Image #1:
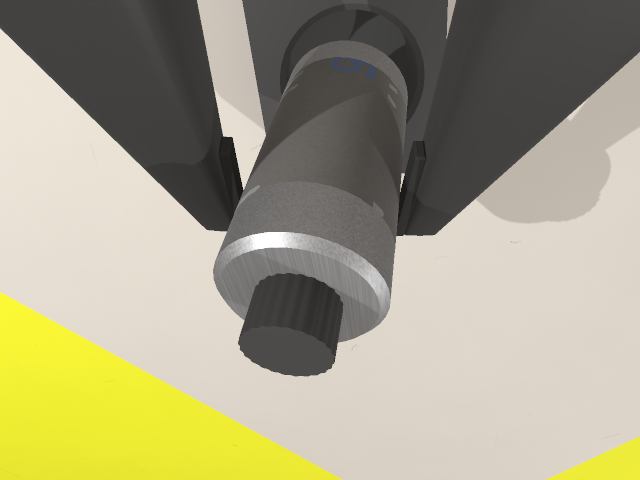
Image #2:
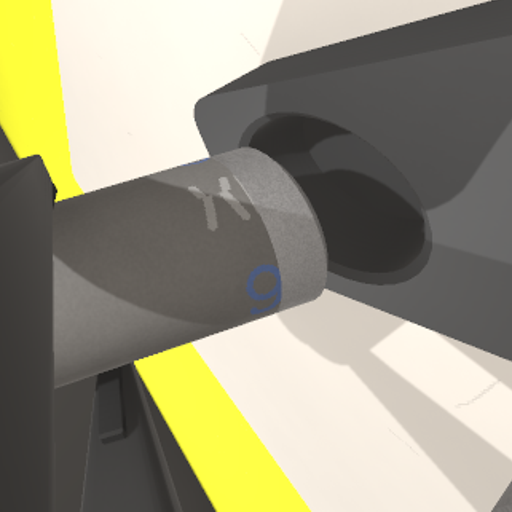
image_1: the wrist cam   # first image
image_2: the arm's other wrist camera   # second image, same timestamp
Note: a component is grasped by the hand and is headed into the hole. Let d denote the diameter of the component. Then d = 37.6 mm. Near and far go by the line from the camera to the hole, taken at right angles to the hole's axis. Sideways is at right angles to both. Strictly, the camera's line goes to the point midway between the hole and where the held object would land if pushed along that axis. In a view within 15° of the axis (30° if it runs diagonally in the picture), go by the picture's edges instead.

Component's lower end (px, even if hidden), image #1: [347, 95]
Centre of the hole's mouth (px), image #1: [351, 83]
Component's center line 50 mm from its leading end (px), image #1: [321, 204]
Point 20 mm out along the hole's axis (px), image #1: [354, 101]
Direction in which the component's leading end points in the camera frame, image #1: [0.17, -0.74, 0.66]
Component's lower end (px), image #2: [274, 218]
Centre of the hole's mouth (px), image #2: [313, 197]
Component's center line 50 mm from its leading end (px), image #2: [79, 279]
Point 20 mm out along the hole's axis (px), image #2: [259, 238]
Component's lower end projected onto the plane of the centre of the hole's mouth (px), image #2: [310, 191]
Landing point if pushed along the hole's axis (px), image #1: [346, 83]

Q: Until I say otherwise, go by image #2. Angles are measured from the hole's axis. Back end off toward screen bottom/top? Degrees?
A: Toward screen top, 16.5°

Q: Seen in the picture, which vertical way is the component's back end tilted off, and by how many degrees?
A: Up, 16.5°

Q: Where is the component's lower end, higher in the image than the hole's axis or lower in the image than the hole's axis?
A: Higher

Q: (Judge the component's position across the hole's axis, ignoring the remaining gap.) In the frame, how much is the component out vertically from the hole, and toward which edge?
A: 1.6 mm, toward the top edge

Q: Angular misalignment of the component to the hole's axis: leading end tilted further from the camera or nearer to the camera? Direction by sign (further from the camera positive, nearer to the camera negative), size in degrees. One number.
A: -5.5

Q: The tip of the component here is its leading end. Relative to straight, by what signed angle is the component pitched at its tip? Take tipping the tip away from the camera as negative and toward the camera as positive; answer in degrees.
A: +5.5°
